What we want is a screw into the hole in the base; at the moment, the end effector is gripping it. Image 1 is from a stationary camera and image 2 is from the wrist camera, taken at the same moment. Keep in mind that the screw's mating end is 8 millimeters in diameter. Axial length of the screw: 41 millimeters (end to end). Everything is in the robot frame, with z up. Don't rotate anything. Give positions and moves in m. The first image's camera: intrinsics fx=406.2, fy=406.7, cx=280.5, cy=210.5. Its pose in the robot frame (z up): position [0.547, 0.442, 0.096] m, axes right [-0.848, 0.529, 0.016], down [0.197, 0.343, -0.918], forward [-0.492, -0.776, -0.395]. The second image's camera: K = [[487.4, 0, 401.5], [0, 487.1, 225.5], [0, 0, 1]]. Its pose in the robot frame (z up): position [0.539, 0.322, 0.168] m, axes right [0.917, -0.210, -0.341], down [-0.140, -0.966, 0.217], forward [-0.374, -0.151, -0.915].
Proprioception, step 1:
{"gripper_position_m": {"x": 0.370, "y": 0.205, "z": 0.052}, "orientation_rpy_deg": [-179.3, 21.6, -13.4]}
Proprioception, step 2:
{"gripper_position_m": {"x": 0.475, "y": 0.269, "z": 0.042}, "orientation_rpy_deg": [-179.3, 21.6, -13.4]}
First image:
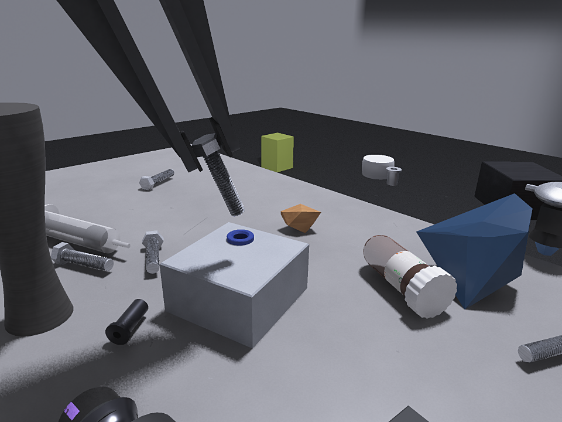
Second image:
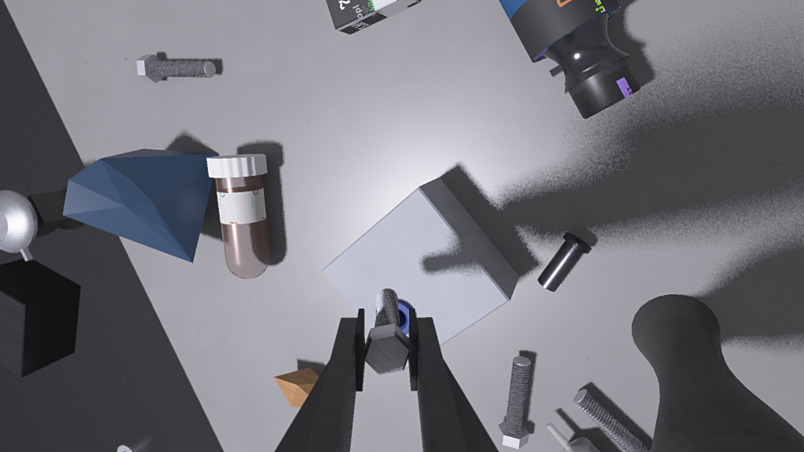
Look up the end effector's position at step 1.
{"x": 0.370, "y": 0.205, "z": 0.052}
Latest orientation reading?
[-179.3, 21.6, -13.4]
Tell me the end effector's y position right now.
0.269 m
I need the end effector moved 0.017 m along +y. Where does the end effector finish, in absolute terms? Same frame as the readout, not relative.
{"x": 0.475, "y": 0.286, "z": 0.042}
